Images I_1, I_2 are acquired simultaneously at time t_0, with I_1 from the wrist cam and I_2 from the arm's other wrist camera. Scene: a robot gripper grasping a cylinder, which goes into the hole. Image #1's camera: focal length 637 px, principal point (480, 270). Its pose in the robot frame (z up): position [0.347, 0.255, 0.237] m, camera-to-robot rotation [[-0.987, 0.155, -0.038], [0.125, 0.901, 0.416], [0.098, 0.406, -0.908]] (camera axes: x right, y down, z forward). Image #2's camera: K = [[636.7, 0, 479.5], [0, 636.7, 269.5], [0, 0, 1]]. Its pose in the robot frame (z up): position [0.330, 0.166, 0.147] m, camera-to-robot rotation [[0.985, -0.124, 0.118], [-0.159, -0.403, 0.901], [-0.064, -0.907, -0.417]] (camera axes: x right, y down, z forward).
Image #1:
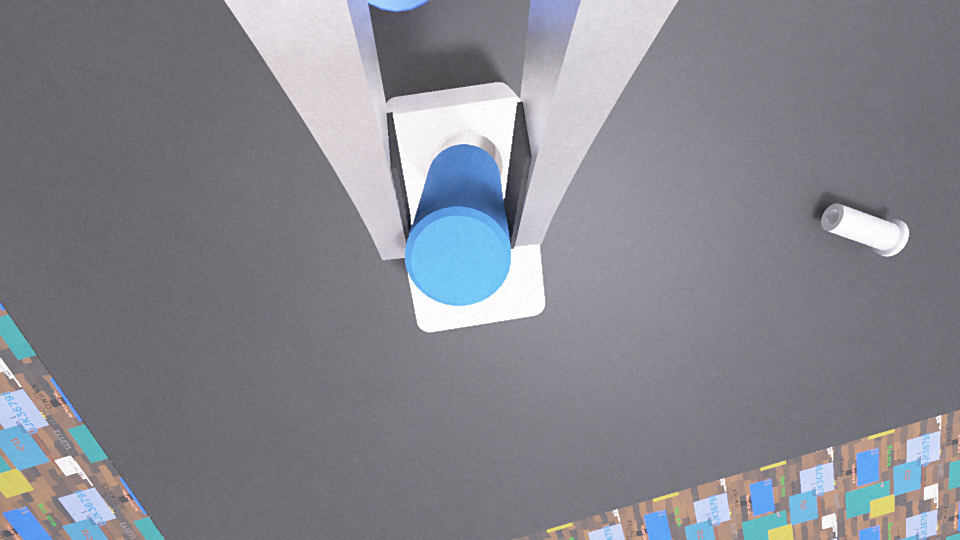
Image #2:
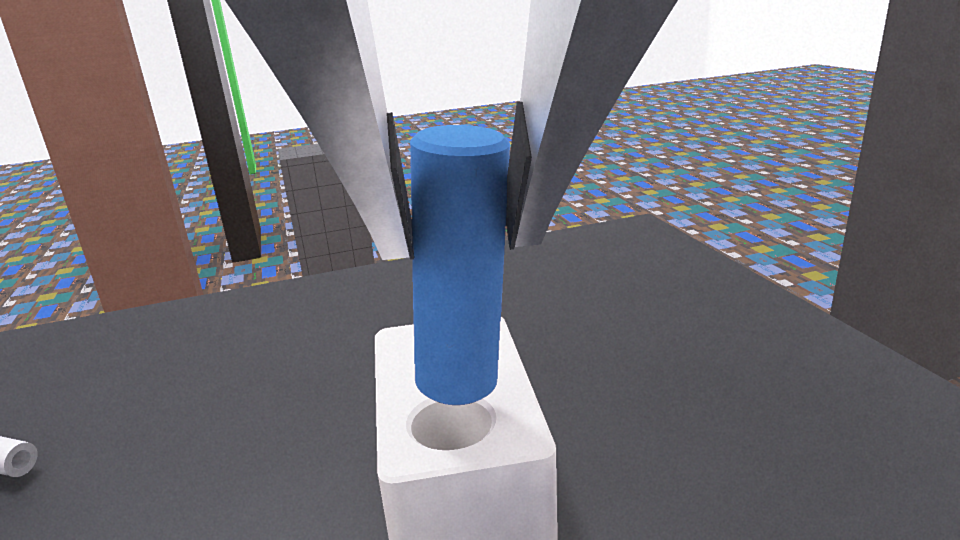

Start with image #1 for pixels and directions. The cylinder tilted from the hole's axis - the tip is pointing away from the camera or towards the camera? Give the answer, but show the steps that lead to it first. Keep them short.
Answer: If it were straight, the cylinder would be seen about 17° from end-on
It's seen about 14° from end-on
Its tail end leans 17 - 14 = 3° towards the camera, so its tip points away from the camera
So: away

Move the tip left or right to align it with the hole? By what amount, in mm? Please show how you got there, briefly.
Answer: Tip at (464, 179), hole at (468, 168)
Gap along the axis ≈ 12.1 mm
Pushed straight in, it lands at (461, 169)
Its miss has a component of 7.3 px left
Scale that way ≈ 3.09 px/mm
Offset = 7.3 / 3.09 = 2.4 mm
So: right, 2.4 mm

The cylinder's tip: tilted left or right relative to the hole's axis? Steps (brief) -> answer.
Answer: Tip at (464, 179)
50 mm back along its center line: (460, 232)
If it were straight, that would be at (480, 238)
The difference has a component of 17.5 px left
At about 4.27 px/mm, that's 17.5 / 4.27 = 4.1 mm
Its tail end leans asin(4.1 / 50) = 5° that way, so its tip points right
So: right

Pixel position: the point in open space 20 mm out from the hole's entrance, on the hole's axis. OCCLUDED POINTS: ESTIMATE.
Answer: (474, 186)

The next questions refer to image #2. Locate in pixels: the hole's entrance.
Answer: (451, 419)

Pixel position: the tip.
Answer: (456, 382)

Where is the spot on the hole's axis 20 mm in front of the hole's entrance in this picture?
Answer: (444, 358)

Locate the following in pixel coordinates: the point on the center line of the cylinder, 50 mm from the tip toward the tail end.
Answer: (459, 210)

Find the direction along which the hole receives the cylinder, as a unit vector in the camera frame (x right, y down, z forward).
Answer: [0.06, 0.91, 0.42]

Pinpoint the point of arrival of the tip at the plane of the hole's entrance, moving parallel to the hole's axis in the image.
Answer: (459, 418)

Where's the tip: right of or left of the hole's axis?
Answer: right

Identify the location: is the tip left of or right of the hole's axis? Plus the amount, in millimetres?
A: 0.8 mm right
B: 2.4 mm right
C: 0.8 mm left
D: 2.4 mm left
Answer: B
